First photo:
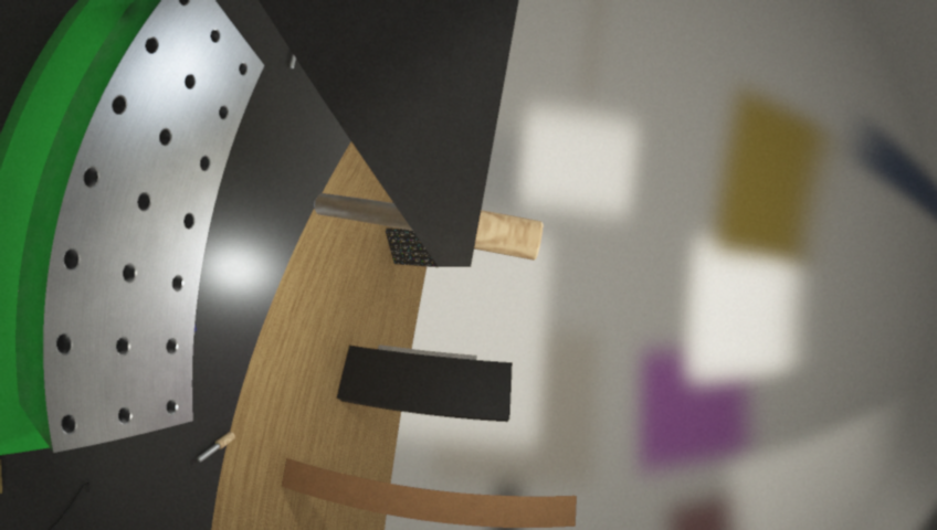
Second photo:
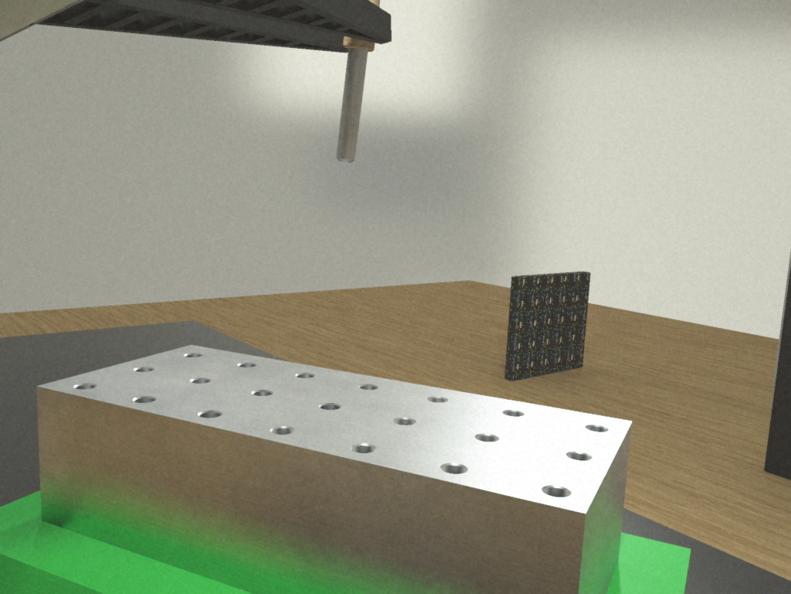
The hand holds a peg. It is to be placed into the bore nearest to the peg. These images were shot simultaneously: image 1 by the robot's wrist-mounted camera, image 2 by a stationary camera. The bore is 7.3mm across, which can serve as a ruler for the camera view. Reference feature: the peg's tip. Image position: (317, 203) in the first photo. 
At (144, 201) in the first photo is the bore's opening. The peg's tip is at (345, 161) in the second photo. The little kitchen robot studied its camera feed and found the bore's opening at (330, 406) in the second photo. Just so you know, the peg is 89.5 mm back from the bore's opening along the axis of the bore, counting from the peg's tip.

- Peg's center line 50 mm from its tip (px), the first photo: (474, 229)
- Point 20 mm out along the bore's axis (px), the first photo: (168, 200)
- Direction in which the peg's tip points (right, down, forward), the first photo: [-0.98, -0.19, 0.10]
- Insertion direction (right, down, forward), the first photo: [-1.00, -0.08, 0.05]
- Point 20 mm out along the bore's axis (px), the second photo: (331, 353)
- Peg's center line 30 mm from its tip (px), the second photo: (355, 75)
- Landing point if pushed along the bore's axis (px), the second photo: (337, 401)
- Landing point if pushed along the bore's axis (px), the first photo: (155, 205)

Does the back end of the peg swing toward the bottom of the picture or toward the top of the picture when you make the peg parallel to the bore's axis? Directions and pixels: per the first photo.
Up

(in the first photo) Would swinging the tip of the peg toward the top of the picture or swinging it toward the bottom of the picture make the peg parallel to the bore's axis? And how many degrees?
Down, 5.8°

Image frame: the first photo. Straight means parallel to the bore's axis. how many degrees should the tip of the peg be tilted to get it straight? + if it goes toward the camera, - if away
+4.3°

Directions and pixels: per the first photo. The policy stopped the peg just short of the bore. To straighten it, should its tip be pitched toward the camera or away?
Its tip should be pitched toward the camera.

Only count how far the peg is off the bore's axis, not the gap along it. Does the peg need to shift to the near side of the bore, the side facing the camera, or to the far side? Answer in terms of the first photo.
near

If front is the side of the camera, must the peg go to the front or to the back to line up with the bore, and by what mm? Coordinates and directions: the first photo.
To the front, 6.5 mm.

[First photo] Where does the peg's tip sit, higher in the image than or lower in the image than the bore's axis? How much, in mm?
Lower, 1.7 mm
